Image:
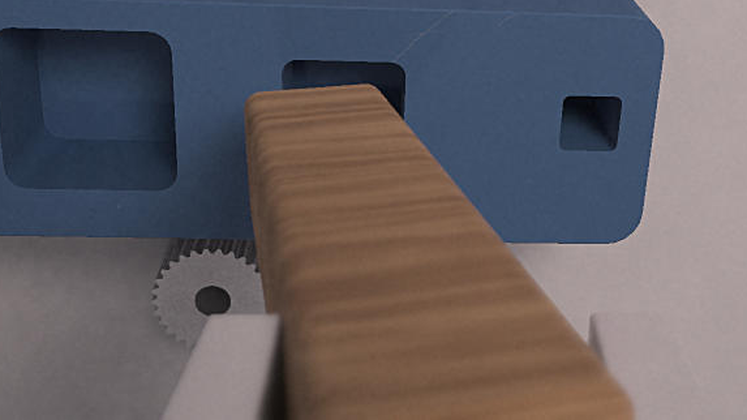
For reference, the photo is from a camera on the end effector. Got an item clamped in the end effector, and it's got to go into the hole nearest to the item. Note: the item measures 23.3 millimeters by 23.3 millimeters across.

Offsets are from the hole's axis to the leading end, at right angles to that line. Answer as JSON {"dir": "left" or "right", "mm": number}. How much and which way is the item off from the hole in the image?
{"dir": "left", "mm": 4.0}

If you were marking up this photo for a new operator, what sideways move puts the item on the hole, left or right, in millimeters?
Right, 4.0 mm

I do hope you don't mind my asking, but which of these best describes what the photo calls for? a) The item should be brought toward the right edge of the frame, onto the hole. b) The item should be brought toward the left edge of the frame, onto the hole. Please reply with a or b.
a

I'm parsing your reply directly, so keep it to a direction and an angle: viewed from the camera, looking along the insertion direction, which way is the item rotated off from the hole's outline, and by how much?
counterclockwise 3°

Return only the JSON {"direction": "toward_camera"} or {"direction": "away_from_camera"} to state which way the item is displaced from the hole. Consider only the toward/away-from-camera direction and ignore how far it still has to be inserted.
{"direction": "toward_camera"}

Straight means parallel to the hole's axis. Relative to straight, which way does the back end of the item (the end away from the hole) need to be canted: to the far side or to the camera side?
Far side

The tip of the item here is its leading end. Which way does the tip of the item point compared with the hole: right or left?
Left

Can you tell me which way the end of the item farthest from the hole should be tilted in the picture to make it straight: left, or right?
Left
